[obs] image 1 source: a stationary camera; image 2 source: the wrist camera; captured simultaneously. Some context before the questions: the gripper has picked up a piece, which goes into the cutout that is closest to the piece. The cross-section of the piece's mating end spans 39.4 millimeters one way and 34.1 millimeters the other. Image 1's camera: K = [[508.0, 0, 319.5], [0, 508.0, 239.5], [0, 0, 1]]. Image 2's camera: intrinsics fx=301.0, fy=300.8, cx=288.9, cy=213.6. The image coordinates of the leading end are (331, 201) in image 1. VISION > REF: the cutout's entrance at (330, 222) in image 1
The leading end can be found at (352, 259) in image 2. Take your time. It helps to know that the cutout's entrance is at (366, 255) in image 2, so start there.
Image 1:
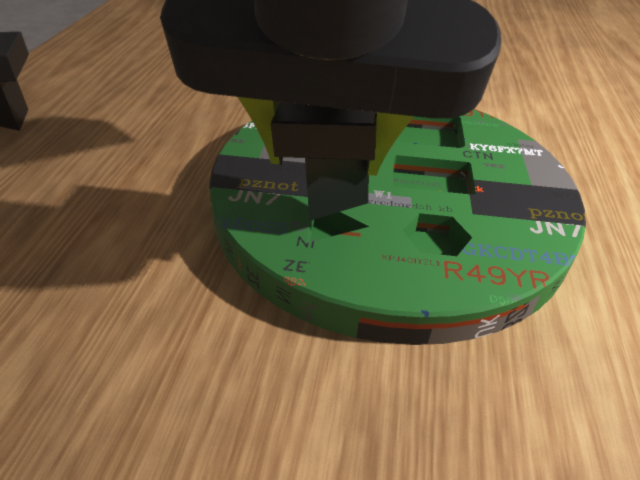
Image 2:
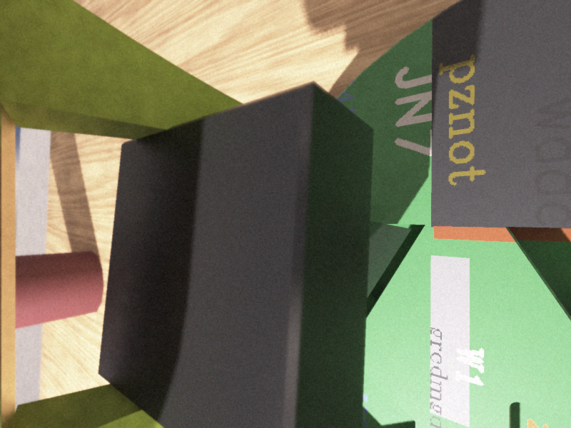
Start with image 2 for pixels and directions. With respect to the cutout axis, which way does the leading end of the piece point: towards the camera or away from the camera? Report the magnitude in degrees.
1.4 degrees away
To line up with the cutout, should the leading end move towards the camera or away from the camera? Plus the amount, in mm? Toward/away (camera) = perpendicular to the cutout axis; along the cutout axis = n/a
1.8 mm away
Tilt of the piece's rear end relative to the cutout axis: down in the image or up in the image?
up
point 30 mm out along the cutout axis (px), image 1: (332, 184)
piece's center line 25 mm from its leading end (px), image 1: (330, 168)
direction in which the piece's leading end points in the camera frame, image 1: [0.04, 0.75, 0.66]
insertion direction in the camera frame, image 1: [-0.03, 0.74, 0.67]
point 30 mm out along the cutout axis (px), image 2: (326, 263)
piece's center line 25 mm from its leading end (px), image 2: (313, 261)
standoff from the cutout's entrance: 15.4 mm
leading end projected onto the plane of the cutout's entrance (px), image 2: (370, 255)
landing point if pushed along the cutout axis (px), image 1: (330, 220)
